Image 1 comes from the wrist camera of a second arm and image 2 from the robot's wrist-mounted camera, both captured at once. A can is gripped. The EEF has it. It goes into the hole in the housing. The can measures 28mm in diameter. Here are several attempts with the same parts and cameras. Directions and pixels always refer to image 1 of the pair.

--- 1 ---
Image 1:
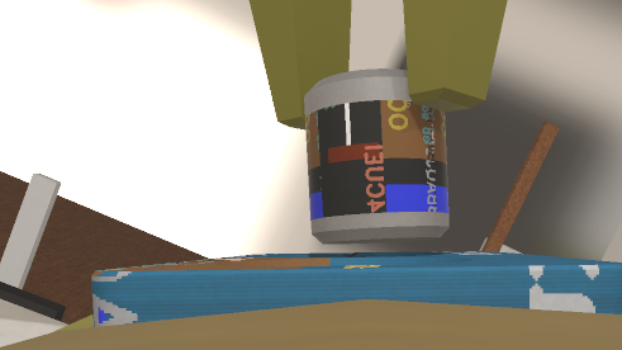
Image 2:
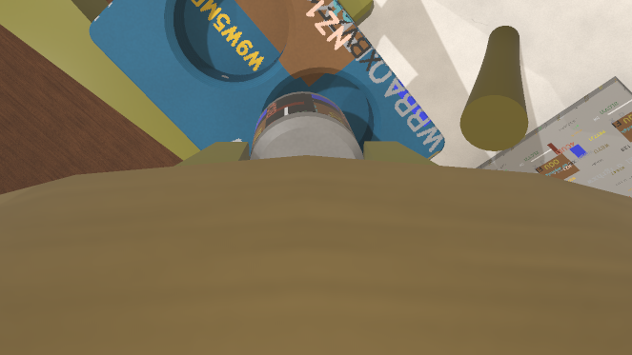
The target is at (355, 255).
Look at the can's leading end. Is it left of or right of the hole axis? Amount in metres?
Right, 0.0053 m

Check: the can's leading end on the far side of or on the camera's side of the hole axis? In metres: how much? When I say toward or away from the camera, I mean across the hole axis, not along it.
Camera's side, 0.0023 m
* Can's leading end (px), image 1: (380, 240)

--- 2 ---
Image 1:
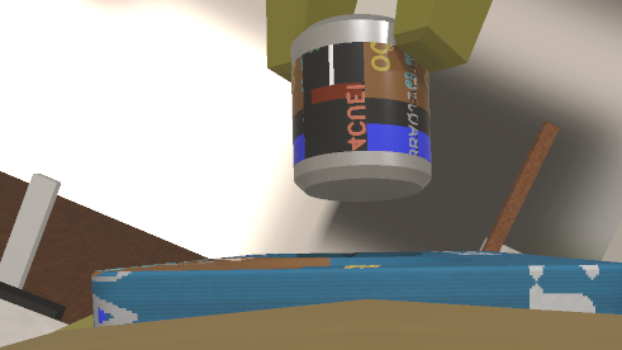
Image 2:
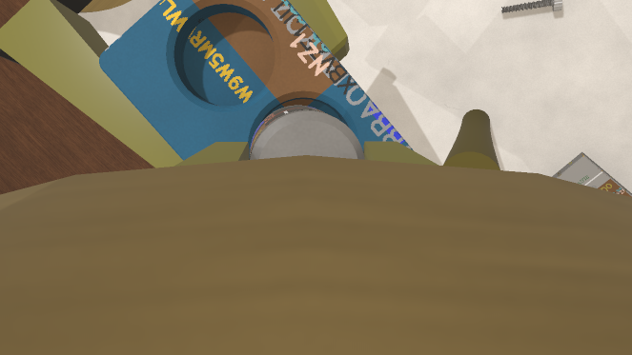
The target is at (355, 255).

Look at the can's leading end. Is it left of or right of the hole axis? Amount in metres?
Right, 0.0019 m

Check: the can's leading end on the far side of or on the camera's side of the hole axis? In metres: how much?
Camera's side, 0.0011 m
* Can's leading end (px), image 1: (363, 191)

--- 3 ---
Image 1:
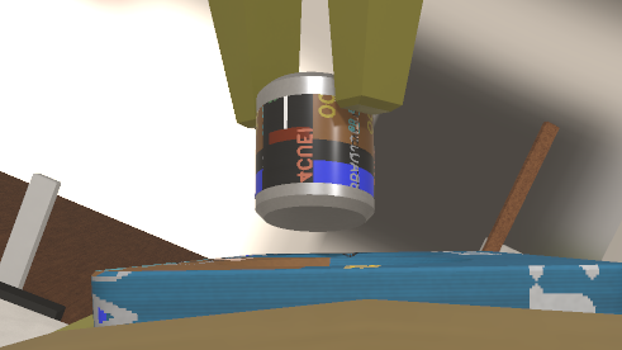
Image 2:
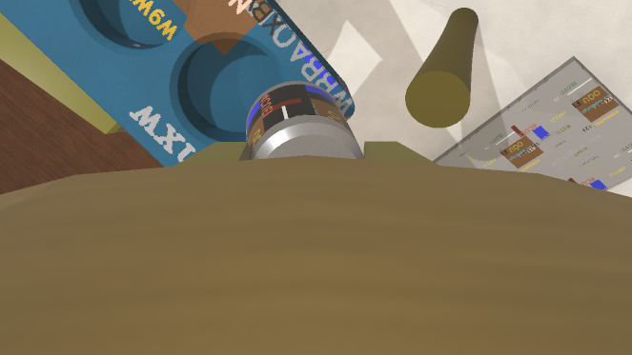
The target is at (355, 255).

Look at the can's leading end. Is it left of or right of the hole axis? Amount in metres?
Left, 0.0087 m

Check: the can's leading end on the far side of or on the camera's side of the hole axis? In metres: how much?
Far side, 0.0188 m
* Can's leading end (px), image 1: (315, 220)
